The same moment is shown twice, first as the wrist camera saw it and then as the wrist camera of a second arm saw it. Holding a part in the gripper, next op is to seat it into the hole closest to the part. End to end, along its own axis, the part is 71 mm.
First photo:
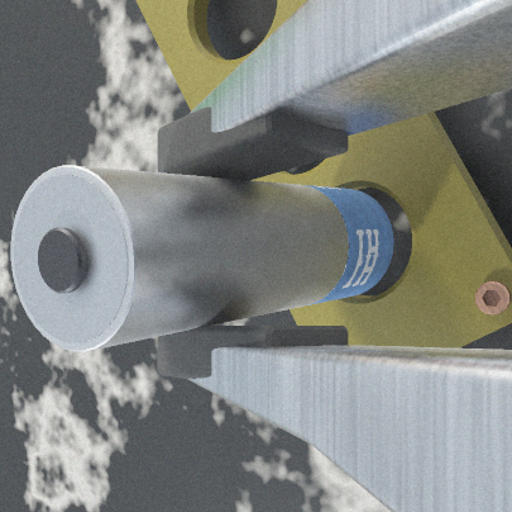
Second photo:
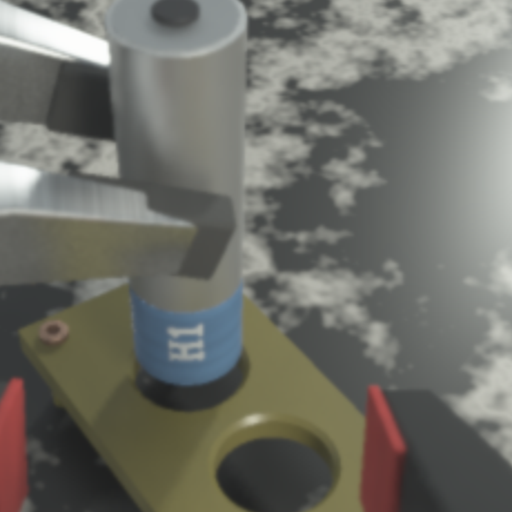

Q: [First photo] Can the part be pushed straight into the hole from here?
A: Yes. It's lined up and straight, so guide it straight in.
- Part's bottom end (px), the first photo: (343, 243)
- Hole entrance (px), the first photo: (356, 243)
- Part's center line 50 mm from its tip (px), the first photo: (180, 253)
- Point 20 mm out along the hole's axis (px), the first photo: (308, 246)
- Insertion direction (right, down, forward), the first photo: [0.58, -0.13, 0.81]
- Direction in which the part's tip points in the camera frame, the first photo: [0.58, -0.13, 0.81]
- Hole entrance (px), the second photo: (188, 365)
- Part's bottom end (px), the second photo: (188, 346)
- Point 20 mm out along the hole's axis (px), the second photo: (185, 292)
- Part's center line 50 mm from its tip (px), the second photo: (180, 130)
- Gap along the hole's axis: 5.6 mm
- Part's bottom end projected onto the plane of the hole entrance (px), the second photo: (188, 365)
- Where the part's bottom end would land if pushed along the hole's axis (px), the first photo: (356, 242)
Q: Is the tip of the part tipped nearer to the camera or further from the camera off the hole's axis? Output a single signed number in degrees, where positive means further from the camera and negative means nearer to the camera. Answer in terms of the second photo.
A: 0
